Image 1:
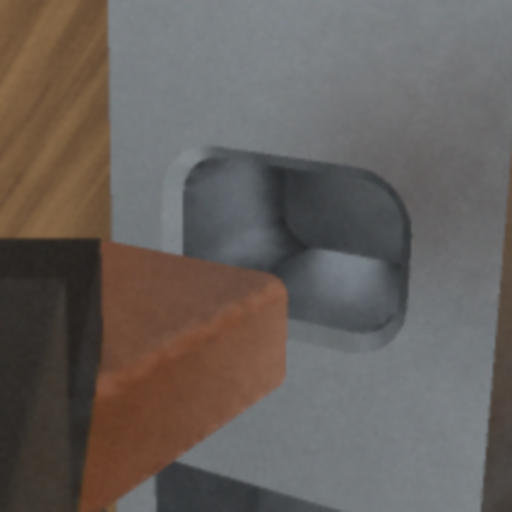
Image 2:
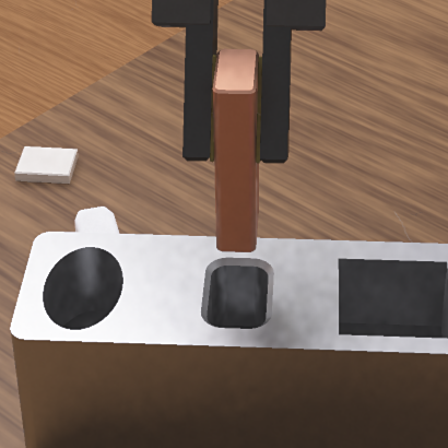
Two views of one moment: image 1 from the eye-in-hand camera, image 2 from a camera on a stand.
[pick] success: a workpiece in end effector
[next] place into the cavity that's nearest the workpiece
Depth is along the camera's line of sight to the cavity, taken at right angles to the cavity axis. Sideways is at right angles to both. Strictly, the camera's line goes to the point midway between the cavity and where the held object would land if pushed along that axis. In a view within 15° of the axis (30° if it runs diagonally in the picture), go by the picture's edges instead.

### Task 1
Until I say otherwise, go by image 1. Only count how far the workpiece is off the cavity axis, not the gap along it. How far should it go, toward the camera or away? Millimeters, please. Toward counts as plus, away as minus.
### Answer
-2 mm

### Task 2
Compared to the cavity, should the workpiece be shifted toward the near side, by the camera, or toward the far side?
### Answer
Toward the far side, 2 mm.

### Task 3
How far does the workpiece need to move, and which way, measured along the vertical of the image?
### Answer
2 mm toward the top

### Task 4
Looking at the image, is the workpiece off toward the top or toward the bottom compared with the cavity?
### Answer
It's off toward the bottom of the image.

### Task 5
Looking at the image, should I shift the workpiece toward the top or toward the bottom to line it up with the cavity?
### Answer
Shift it toward the top of the image.
